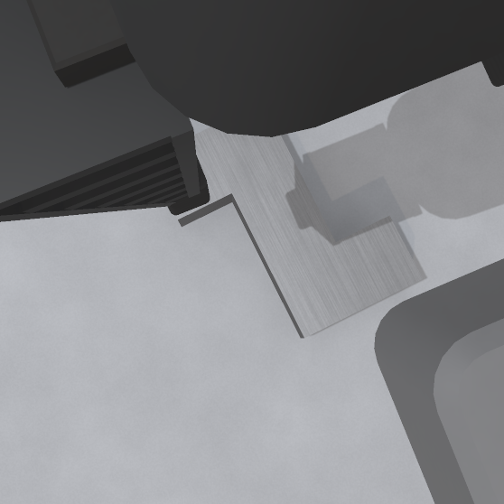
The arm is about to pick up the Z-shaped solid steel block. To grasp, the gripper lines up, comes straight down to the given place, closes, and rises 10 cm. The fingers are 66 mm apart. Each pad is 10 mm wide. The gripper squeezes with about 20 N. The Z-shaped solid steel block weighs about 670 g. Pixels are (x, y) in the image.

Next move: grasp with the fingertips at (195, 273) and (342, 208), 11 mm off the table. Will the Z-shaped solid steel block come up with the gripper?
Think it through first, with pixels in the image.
Way in: clear.
The fingers overlap it by 11 mm from their tips.
Width at the pads: 27 mm
Once gripped, the pads press on it head-on.
Weight: about 670 g
Center of mass: (282, 221), 5 mm horizontally from the middle of where it's gripped
The pads can hold that.
Answer: Yes
